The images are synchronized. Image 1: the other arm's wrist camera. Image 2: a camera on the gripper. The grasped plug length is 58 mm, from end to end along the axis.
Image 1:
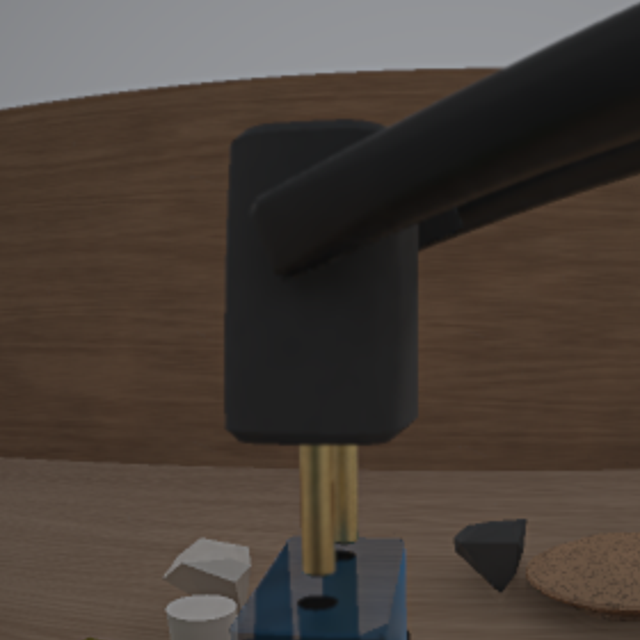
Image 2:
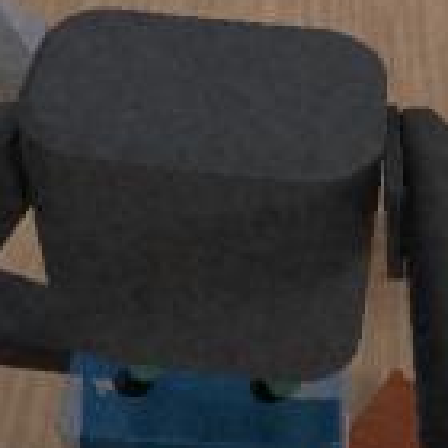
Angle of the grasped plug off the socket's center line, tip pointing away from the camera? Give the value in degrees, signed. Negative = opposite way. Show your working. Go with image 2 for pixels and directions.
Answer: If it were straight, the grasped plug would be seen about 33° from end-on
It's seen about 32° from end-on
Its tail end leans 33 - 32 = 1° toward the camera, so its tip points away from the camera
Final answer: 1
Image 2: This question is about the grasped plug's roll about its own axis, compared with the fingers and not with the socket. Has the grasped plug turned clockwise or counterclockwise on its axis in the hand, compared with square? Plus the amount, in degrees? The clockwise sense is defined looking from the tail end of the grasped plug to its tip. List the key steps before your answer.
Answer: Across its tip, its midline runs from [130, 367] to [299, 386]
Square in the fingers, that would run from [129, 370] to [299, 384]
So it's rolled about 2° clockwise
Final answer: 2° clockwise
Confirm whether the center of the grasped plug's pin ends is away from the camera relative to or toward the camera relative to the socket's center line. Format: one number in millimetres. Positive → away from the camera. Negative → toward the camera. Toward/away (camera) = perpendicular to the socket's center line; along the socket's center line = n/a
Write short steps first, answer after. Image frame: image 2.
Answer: Image 2: tip at [213, 378], socket at [201, 384]
Image 1: tip at [332, 556], socket at [328, 577]
Let g be the gap along the axis, d the offset away from image 2's camera, and s the offset to the right in image 2
s ≈ 1.9 mm
In image 2 it looks 0.5 mm out along the axis: 0.54 g + 0.84 d - 0.01 s = 0.5
In image 1 it looks 3.0 mm out along the axis: 0.94 g - 0.04 d + 0.35 s = 3.0
Solving: g = 2.4 mm, d = -1.0 mm
Final answer: -1.0
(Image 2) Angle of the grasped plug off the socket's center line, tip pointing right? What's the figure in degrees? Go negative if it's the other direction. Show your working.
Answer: Tip at [213, 378]
50 mm back along its center line: [205, 132]
If it were straight, that would be at [162, 129]
The difference has a component of 40.9 px right
At about 9.38 px/mm, that's 40.9 / 9.38 = 4.4 mm
Its tail end leans asin(4.4 / 50) = 5° that way, so its tip points left
Final answer: -5
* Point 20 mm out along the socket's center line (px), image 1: [323, 440]
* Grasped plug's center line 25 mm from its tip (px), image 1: [330, 383]
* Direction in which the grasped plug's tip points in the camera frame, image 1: [0.00, 1.00, 0.00]
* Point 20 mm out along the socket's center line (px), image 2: [182, 304]
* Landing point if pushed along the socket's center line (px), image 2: [215, 387]
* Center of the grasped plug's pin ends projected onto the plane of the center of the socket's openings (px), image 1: [333, 572]
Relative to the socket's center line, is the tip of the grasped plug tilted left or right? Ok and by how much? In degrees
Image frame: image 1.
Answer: 1° left
